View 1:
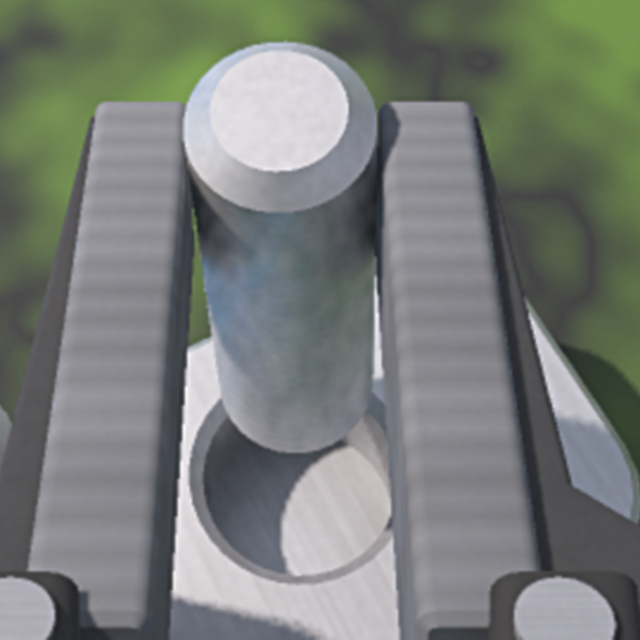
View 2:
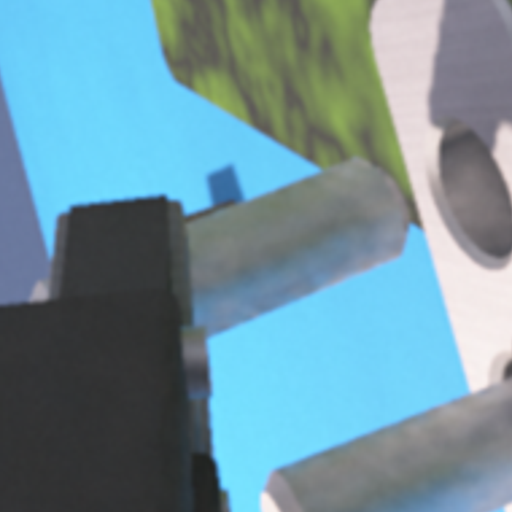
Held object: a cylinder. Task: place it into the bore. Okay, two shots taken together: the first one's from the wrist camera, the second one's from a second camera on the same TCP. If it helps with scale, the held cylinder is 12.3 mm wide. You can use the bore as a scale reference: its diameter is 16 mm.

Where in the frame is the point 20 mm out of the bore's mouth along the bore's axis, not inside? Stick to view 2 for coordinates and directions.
(309, 247)
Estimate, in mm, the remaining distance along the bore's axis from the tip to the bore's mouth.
8.3 mm
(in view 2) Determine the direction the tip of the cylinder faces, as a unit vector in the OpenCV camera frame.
[0.91, -0.31, 0.27]
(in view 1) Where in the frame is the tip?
(296, 385)
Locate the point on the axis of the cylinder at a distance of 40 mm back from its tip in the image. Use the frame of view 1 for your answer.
(280, 129)
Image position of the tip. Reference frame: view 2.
(388, 202)
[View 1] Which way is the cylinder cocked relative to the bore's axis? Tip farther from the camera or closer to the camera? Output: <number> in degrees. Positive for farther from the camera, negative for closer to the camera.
3
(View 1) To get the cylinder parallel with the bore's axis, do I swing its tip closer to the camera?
Yes
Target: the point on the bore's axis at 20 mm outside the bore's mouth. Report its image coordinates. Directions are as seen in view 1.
(301, 356)
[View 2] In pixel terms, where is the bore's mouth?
(468, 193)
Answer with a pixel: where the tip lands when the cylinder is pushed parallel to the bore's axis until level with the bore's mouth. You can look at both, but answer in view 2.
(451, 181)
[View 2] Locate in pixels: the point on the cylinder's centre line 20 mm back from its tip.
(232, 266)
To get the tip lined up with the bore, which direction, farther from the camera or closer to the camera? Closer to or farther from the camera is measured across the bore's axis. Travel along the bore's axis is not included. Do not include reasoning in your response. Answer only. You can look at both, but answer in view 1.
Closer
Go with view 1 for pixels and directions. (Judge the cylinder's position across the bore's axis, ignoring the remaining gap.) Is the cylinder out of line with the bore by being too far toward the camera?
No
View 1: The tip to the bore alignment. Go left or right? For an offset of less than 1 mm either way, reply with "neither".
neither
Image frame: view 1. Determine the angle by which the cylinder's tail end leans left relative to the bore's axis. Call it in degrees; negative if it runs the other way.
2
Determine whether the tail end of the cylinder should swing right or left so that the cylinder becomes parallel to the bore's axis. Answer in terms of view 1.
Right
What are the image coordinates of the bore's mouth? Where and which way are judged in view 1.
(300, 470)
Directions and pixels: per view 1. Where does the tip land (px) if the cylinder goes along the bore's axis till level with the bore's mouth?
(296, 430)
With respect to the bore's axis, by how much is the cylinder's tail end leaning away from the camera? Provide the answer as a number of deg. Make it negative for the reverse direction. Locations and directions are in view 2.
-1
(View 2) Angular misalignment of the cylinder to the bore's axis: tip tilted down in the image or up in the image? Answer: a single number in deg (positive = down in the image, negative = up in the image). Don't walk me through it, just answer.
-3
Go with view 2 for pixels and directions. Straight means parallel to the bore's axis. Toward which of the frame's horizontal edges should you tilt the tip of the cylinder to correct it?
Toward the bottom edge
